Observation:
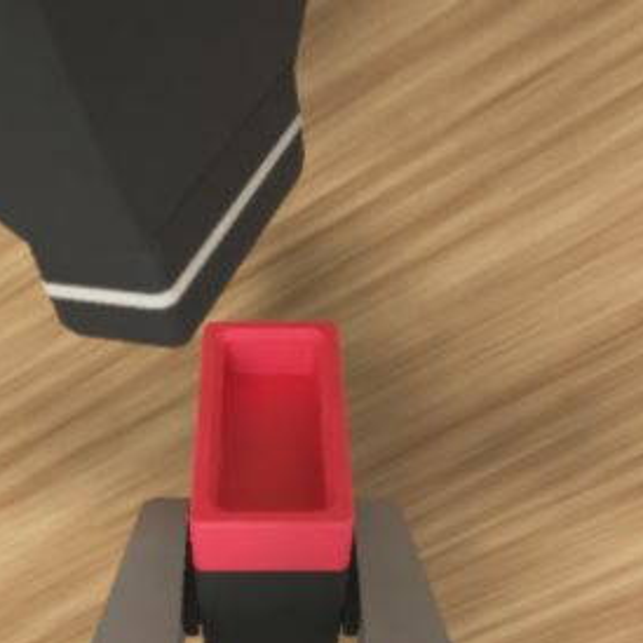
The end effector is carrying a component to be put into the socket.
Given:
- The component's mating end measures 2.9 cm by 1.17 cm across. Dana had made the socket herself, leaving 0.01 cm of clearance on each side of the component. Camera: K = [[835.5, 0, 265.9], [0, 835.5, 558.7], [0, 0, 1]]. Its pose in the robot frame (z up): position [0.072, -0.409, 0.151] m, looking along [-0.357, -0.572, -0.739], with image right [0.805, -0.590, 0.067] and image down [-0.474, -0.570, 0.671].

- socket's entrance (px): [271, 411]
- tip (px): [194, 245]
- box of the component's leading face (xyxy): [66, 164, 305, 350]
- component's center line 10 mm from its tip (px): [167, 133]
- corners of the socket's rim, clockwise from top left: [224, 332], [317, 332], [327, 505], [215, 505]
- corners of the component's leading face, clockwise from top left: [202, 164], [305, 169], [184, 350], [66, 334]
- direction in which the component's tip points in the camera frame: [0.15, 0.61, 0.78]
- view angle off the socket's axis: 48°
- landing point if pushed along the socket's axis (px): [209, 444]
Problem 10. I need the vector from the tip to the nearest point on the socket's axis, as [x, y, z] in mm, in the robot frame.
[6.5, -3.6, -4.9]
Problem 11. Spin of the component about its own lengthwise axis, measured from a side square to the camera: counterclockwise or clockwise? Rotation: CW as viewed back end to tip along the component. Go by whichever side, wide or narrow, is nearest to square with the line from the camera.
clockwise
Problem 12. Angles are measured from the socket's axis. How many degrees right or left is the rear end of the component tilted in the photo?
9° left.
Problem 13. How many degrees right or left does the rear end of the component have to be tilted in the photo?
9° right.
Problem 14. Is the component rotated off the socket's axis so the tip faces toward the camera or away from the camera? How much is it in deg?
toward, 1°
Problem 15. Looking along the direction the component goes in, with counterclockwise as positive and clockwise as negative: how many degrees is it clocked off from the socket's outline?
-22°
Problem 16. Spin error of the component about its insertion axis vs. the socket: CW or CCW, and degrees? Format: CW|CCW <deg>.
CW 22
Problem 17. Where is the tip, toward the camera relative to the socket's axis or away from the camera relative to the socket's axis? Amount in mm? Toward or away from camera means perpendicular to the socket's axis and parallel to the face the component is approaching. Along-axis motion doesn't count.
toward, 5.2 mm
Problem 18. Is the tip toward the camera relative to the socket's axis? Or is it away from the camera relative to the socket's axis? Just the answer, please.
toward
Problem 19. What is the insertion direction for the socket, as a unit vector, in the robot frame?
[-0.57, -0.80, -0.18]
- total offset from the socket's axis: 8.9 mm
